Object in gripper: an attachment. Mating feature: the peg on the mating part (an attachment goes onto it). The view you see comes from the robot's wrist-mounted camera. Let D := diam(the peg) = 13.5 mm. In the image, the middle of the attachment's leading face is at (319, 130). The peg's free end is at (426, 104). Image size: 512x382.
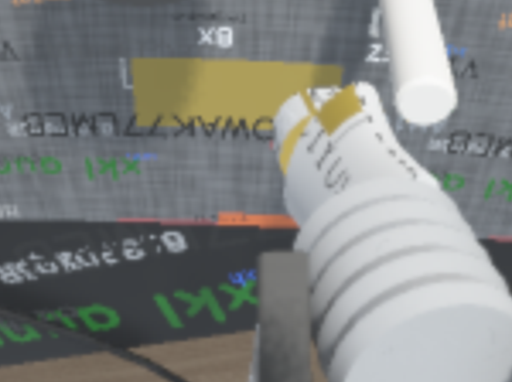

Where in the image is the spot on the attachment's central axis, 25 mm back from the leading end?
(349, 190)
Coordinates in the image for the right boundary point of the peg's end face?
(452, 102)
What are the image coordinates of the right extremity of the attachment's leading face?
(366, 119)
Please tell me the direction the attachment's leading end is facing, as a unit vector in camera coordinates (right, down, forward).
[-0.21, -0.68, 0.70]
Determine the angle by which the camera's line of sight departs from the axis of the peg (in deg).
40
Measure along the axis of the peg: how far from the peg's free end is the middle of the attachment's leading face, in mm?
4.8 mm
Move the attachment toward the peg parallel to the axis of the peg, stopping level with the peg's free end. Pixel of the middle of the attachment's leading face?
(319, 115)
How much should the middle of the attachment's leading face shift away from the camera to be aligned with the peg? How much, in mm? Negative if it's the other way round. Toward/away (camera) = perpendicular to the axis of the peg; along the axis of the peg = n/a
0.0
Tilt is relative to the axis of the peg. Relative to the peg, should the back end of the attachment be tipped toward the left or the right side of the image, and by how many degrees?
Toward the left side, 13 degrees
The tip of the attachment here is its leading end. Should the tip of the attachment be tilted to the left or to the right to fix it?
The tip should be tilted to the right.
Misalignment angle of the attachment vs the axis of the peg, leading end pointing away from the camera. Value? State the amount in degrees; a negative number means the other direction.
12
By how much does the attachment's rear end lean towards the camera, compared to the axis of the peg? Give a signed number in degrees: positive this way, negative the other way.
12
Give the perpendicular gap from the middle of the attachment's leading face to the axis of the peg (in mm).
23.3
